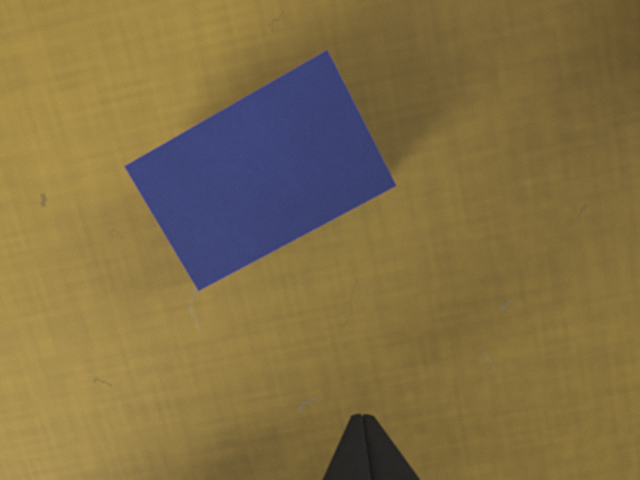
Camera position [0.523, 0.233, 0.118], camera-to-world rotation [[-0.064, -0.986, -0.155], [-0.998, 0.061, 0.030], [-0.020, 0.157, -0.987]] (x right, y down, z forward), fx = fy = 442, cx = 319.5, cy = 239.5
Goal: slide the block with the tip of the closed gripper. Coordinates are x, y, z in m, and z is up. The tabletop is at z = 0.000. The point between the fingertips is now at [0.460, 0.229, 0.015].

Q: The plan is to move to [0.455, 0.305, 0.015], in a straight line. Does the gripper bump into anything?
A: No.

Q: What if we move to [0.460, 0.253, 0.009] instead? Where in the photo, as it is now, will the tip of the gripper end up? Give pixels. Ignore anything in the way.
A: [270, 412]

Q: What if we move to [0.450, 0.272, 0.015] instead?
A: [197, 465]

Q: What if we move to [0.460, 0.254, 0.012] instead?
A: [266, 419]

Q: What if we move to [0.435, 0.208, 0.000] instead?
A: [434, 470]

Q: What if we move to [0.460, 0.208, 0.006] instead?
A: [437, 398]
